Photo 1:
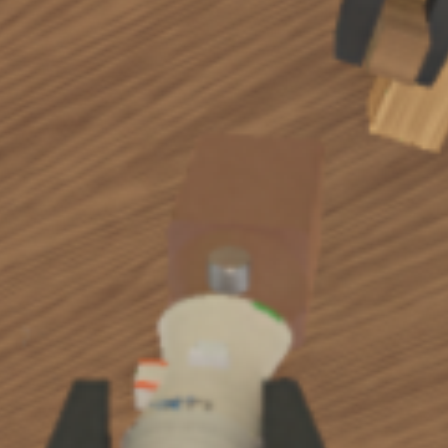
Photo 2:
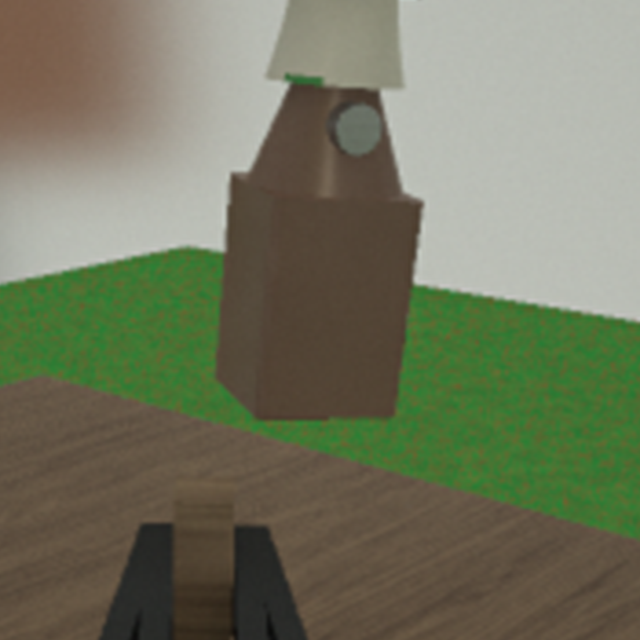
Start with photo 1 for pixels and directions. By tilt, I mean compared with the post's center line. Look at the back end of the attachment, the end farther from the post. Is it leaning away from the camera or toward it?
Away
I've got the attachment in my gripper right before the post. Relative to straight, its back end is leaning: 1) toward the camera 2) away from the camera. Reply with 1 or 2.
2
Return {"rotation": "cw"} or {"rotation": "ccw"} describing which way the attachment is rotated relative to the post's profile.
{"rotation": "ccw"}
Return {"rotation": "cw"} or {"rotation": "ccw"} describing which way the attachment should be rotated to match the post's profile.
{"rotation": "cw"}
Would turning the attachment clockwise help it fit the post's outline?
Yes.
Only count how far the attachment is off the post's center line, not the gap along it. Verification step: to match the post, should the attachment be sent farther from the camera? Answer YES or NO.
NO
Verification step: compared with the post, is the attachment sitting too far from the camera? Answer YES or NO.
YES
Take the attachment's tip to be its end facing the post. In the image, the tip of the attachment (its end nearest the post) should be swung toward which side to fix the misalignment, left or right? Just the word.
left
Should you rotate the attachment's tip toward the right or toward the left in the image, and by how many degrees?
Toward the left, 5°
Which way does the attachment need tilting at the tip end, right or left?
Left
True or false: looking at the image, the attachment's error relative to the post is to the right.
False
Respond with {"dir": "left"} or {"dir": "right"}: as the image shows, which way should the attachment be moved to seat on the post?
{"dir": "right"}
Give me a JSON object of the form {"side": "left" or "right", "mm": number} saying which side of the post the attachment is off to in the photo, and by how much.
{"side": "left", "mm": 19}
